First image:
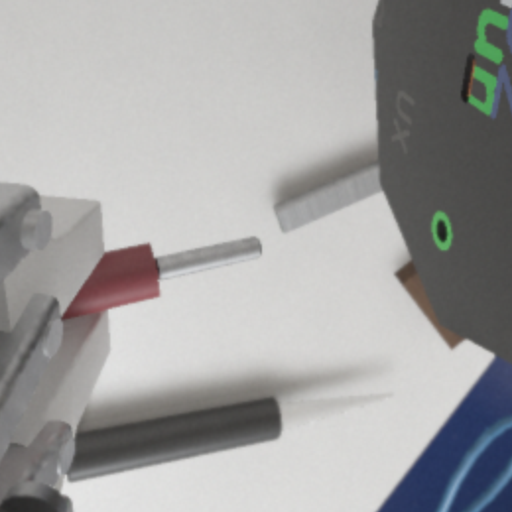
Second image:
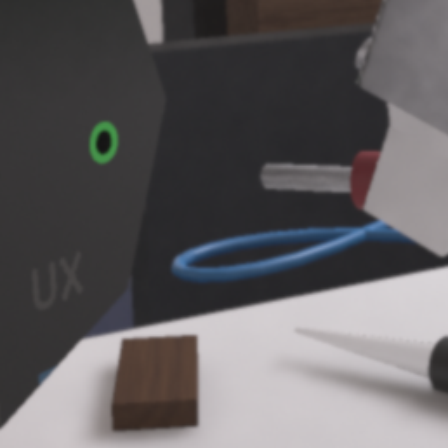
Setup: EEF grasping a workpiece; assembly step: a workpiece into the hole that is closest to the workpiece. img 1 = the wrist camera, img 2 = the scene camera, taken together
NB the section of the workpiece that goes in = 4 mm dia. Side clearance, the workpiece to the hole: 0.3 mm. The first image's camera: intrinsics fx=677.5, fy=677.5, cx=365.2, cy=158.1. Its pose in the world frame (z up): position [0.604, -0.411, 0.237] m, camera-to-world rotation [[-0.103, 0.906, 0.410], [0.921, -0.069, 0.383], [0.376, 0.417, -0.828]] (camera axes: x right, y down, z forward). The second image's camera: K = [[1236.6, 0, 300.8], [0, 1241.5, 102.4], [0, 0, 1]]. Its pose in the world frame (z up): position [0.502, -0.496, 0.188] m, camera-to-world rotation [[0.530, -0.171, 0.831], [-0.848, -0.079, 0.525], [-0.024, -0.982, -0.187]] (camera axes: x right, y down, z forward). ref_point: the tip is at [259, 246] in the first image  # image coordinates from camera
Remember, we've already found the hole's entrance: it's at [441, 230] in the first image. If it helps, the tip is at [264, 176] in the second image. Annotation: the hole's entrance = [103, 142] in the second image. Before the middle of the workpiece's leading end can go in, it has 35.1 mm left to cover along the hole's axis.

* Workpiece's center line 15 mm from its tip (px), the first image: [172, 265]
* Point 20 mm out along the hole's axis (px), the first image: [344, 243]
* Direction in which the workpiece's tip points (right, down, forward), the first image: [0.90, -0.16, 0.40]
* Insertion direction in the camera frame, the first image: [0.92, -0.07, 0.38]
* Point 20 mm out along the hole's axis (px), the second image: [191, 153]
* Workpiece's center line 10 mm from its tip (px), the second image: [318, 178]
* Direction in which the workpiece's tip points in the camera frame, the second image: [-0.88, -0.01, 0.47]
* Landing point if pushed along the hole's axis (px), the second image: [104, 154]
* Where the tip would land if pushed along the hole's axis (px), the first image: [436, 224]
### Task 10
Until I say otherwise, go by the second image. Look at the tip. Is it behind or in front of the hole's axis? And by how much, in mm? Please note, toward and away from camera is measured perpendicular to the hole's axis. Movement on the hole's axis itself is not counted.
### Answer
0.7 mm behind
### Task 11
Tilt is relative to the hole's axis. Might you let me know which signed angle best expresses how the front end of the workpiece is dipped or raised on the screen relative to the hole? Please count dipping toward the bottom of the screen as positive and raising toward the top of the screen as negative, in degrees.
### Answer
+4.4°
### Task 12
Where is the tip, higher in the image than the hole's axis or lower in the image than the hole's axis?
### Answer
Lower
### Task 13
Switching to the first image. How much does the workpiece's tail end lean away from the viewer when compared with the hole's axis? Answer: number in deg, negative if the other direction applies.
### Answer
-0.4
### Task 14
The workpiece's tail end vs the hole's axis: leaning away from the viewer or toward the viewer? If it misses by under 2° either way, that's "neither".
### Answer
neither
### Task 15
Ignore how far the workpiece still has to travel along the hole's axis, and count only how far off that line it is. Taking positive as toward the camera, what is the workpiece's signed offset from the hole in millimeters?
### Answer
-1.9 mm
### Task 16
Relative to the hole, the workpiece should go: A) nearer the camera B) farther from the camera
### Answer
A
